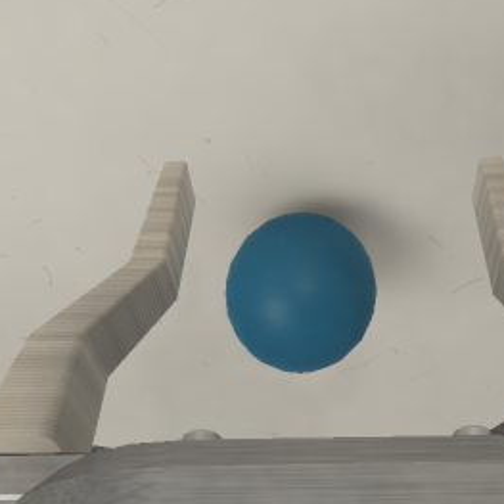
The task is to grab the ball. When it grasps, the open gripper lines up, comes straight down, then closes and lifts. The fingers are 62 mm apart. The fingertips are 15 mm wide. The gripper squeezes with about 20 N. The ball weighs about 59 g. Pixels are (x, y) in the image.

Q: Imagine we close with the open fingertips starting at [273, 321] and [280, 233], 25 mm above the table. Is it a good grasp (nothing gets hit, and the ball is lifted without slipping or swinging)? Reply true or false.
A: true
